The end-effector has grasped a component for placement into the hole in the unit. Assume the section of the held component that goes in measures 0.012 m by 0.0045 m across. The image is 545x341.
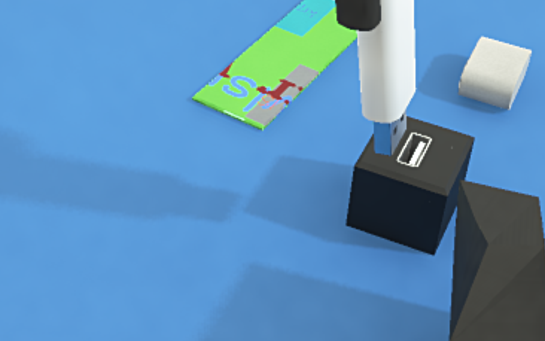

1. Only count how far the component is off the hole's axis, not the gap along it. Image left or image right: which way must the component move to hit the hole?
Image right
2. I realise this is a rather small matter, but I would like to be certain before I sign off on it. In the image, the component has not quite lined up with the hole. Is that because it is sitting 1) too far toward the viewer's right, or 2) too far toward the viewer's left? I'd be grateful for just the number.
2
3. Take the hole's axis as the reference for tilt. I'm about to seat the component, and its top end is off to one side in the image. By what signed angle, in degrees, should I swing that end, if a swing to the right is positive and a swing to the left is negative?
9.4°
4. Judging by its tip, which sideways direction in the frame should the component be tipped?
Left
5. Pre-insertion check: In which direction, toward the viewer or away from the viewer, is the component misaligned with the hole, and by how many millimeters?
Toward the viewer, 7 mm
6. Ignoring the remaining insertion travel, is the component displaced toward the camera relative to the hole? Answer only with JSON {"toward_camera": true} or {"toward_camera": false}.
{"toward_camera": true}
